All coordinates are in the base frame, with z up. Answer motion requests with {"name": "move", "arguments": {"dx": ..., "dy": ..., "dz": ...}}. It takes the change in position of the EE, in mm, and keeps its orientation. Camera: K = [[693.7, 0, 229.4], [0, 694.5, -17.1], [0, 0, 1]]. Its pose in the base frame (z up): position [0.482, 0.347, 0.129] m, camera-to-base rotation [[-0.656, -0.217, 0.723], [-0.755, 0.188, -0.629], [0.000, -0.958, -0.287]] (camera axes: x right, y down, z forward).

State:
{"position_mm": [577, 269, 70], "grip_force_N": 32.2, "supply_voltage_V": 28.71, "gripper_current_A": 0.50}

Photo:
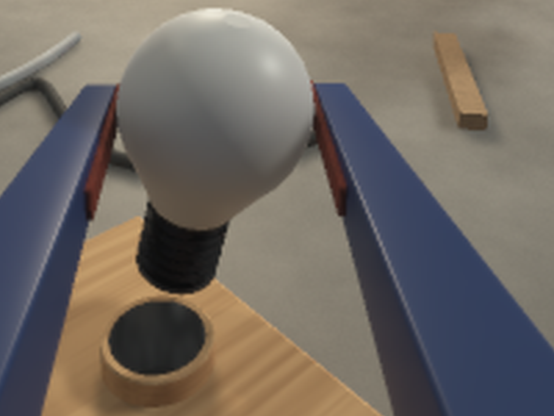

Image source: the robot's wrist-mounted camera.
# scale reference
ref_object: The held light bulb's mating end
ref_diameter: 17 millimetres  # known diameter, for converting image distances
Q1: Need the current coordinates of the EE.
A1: [577, 269, 70]
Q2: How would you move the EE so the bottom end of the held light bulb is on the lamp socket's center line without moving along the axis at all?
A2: {"name": "move", "arguments": {"dx": -7, "dy": 9, "dz": 0}}
